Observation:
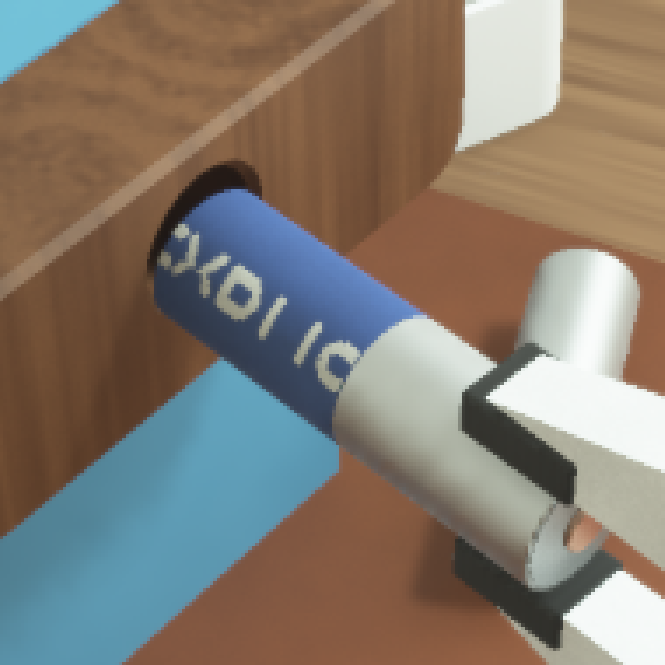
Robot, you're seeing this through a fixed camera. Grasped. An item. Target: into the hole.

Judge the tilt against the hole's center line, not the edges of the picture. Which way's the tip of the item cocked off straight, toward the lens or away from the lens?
Away
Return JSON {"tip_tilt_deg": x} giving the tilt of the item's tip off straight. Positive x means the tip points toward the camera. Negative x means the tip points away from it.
{"tip_tilt_deg": -2}
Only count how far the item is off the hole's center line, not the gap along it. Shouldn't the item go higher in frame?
Yes
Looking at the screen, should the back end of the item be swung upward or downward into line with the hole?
upward
